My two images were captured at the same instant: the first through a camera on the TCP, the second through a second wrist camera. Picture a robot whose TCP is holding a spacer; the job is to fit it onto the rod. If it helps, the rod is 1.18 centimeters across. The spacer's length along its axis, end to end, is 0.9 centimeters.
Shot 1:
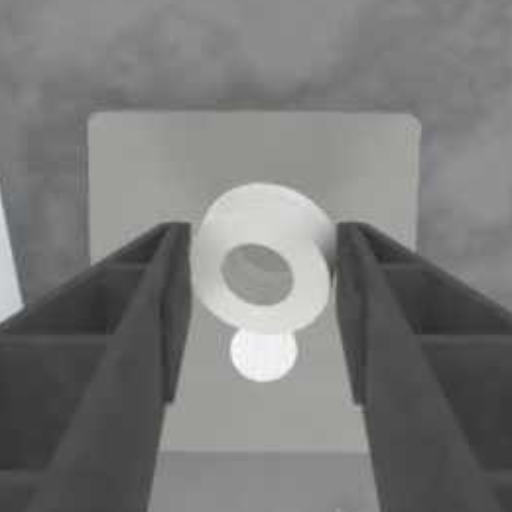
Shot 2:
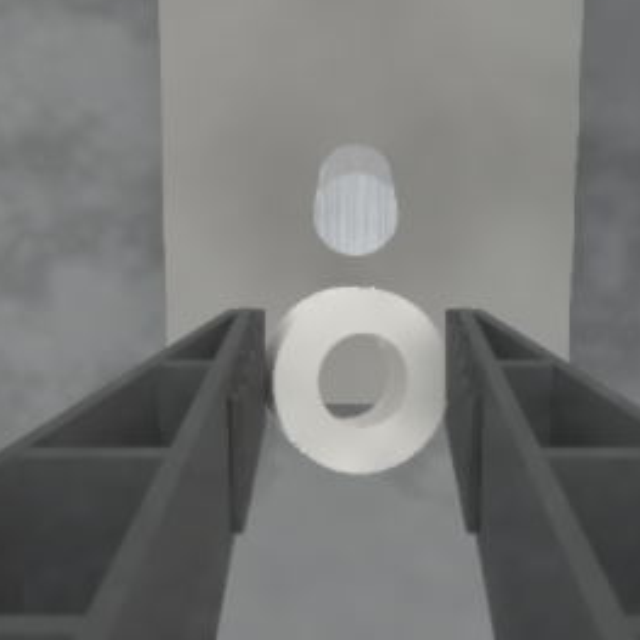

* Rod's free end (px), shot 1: (263, 350)
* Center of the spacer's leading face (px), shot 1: (270, 243)
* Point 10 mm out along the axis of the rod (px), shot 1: (263, 377)
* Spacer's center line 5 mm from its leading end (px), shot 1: (263, 260)
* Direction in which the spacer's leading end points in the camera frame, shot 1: [0.24, -0.41, 0.88]
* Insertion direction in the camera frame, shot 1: [0.00, -0.17, 0.99]
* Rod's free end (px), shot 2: (355, 214)
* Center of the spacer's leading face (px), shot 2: (346, 373)
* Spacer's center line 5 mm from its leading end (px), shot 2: (355, 376)
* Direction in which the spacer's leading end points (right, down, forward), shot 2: [-0.24, 0.10, 0.96]
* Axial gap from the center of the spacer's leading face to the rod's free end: 4.3 mm
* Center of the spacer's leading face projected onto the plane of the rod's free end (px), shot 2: (347, 362)
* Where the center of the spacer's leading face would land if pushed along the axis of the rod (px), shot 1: (270, 235)
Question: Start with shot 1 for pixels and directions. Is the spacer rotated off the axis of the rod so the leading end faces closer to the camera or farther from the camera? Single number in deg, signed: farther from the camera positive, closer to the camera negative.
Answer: -15
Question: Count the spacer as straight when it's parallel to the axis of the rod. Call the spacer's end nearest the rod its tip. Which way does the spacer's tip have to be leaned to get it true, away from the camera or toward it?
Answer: Away
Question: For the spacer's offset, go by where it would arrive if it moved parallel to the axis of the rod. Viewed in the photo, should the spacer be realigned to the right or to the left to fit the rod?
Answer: Left
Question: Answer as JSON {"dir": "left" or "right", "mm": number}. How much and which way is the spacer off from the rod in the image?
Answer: {"dir": "right", "mm": 1.4}
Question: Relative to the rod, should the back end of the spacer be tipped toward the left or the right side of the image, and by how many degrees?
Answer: Toward the right side, 14 degrees
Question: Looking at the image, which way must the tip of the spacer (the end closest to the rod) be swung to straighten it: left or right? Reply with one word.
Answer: left
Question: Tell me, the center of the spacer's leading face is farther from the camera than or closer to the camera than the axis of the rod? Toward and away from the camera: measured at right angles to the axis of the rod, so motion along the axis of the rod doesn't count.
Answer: Closer
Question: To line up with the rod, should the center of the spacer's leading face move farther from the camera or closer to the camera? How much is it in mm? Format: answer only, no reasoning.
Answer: 21.6 mm farther
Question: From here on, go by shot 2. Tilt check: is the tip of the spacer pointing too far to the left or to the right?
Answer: left
